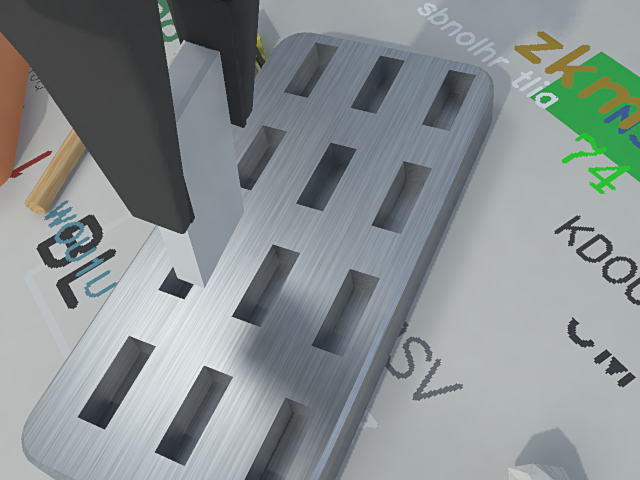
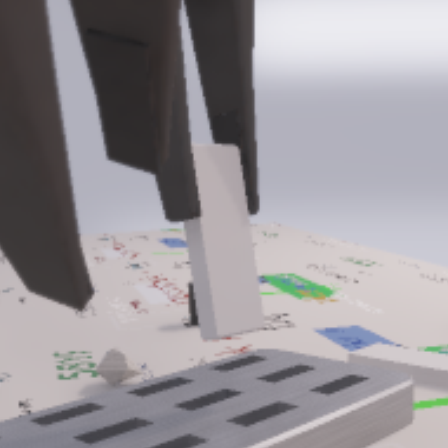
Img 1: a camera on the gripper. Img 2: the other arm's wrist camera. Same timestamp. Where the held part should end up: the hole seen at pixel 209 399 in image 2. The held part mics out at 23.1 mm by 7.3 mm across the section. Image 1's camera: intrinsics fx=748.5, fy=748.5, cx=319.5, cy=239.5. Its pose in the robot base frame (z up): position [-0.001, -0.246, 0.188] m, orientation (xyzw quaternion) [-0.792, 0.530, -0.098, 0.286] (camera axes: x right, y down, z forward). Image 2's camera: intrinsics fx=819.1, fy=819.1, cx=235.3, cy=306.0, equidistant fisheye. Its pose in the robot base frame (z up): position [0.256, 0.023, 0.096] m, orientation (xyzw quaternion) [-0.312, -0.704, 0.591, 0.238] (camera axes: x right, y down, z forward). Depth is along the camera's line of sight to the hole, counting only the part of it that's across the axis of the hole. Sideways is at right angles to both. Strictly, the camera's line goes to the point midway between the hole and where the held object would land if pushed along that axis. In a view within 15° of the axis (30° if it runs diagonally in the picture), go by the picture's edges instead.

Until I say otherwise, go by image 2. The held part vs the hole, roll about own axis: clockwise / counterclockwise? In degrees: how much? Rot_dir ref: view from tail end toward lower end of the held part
3° counterclockwise
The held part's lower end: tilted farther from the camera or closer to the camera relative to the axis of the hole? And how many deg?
10° closer
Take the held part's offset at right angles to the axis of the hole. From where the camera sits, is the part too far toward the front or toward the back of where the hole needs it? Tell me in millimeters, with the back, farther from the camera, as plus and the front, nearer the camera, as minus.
-2 mm
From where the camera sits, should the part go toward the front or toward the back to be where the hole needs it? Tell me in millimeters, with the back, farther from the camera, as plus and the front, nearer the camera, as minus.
+2 mm
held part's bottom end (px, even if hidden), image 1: (212, 245)
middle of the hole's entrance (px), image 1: (266, 284)
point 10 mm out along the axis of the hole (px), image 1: (258, 264)
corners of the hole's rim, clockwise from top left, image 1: (272, 244), (300, 253), (260, 327), (231, 316)
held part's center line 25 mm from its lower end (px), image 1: (199, 194)
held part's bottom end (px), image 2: (234, 335)
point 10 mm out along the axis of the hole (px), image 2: (207, 370)
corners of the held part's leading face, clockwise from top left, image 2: (205, 340), (249, 331), (261, 330), (218, 339)
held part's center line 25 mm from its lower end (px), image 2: (222, 258)
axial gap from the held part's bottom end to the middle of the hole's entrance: 22 mm
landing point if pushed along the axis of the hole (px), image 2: (236, 400)
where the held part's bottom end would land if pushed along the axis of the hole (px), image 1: (233, 289)
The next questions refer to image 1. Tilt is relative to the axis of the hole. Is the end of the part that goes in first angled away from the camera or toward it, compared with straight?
away
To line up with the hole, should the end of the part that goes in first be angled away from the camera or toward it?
toward
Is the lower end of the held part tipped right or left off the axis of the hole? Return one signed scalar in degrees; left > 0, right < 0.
6
